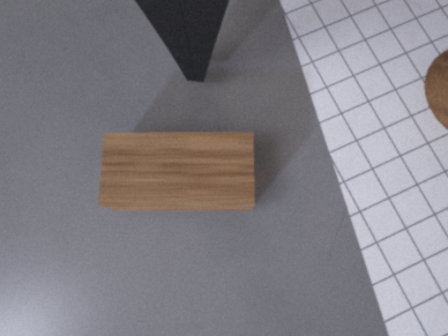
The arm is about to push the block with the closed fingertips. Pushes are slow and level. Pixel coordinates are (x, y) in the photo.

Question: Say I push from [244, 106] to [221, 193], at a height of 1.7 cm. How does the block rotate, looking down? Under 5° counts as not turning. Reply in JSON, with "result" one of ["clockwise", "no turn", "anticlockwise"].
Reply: {"result": "clockwise"}
